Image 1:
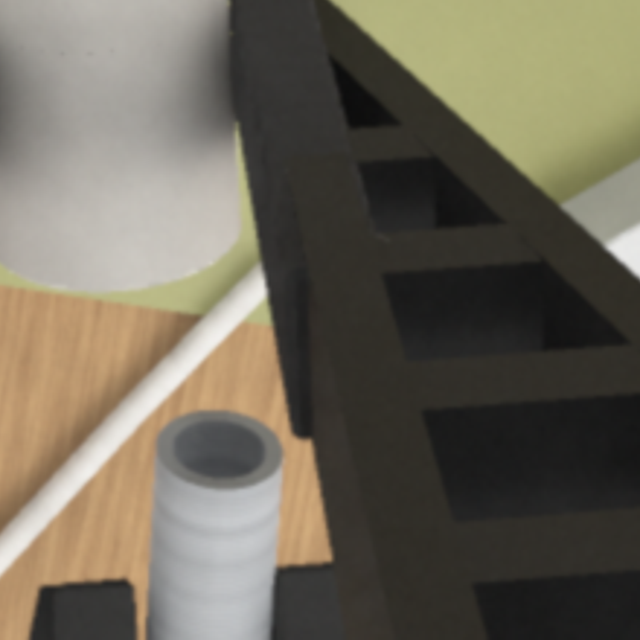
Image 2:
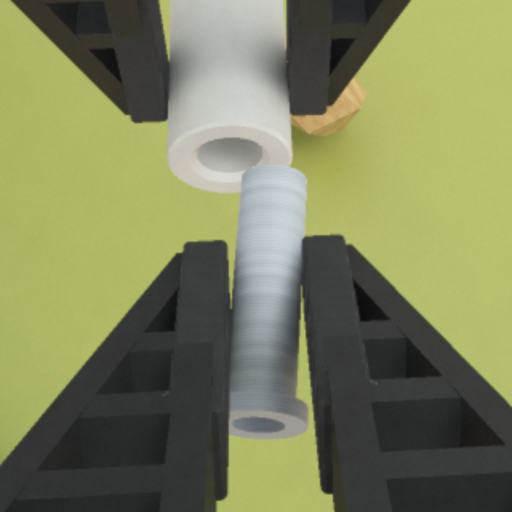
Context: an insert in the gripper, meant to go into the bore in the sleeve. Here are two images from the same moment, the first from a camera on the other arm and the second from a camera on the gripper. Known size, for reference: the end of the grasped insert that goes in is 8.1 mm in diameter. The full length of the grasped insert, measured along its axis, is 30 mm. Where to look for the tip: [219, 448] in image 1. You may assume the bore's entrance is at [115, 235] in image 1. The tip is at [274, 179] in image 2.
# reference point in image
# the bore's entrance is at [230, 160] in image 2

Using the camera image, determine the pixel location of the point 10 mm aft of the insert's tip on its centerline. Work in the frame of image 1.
[210, 584]
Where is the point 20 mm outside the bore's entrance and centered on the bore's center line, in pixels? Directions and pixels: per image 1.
[132, 513]
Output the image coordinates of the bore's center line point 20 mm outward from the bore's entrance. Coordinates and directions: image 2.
[232, 296]
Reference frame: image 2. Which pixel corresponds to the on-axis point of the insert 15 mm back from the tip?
[266, 296]
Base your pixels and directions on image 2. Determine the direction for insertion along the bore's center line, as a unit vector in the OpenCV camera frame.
[-0.06, -0.75, 0.66]
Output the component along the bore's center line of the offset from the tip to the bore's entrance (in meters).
0.0099 m
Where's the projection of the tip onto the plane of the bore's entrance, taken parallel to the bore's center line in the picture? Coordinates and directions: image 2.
[271, 114]
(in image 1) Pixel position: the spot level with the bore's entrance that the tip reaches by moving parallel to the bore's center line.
[210, 300]
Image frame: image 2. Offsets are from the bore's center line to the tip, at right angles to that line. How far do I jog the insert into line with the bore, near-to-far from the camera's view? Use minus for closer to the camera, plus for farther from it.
+10.2 mm
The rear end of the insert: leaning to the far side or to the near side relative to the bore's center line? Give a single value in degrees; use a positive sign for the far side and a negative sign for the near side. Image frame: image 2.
6
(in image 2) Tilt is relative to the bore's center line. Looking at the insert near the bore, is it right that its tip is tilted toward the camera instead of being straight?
Yes
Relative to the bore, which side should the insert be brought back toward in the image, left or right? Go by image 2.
Left
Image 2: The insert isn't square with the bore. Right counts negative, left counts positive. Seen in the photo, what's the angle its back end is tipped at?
6°
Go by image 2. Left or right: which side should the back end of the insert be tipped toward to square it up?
Right
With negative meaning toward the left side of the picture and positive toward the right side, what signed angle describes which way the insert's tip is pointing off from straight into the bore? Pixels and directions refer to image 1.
+6°
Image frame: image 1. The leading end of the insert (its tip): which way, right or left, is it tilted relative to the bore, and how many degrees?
Right, 6°
